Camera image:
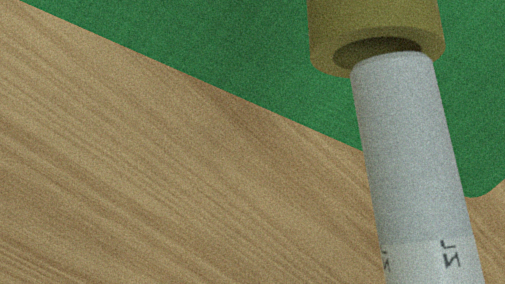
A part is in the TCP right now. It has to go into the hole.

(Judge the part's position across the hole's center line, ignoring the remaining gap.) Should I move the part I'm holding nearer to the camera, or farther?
I should move it farther.
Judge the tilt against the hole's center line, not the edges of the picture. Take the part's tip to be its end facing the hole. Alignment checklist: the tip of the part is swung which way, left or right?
left
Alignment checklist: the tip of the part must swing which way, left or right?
right
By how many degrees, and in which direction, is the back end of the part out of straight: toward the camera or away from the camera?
6.6°, away from the camera
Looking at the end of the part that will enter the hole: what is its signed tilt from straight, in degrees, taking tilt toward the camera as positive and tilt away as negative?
6.6°
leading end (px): (389, 63)
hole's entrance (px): (376, 55)
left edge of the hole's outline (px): (332, 60)
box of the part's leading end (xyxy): [352, 51, 426, 74]
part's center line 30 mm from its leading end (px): (429, 259)
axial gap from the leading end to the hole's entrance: 2.9 mm
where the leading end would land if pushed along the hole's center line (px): (387, 47)
